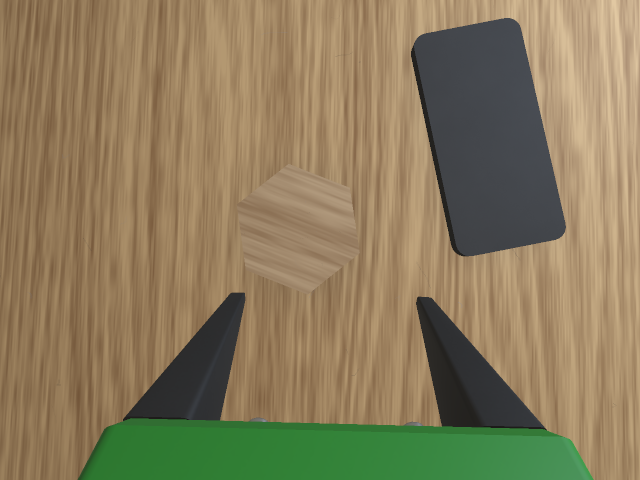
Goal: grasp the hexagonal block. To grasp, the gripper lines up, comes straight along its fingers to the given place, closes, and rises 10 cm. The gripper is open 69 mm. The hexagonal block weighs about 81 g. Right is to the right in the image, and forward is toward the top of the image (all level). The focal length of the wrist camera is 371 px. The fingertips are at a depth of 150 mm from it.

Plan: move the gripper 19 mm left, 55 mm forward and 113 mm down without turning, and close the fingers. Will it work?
No.

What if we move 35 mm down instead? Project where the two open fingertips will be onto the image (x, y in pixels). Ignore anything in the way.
(259, 289) and (398, 292)

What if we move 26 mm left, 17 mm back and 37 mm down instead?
(208, 322) and (346, 326)

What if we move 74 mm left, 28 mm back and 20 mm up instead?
(20, 383) and (218, 388)

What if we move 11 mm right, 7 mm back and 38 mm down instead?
(282, 301) and (418, 304)

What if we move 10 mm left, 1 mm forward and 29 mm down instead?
(237, 287) and (381, 290)

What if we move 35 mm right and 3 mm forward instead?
(331, 289) and (503, 293)

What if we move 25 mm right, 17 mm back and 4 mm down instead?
(307, 335) and (476, 340)

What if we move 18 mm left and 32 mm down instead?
(221, 289) and (363, 292)
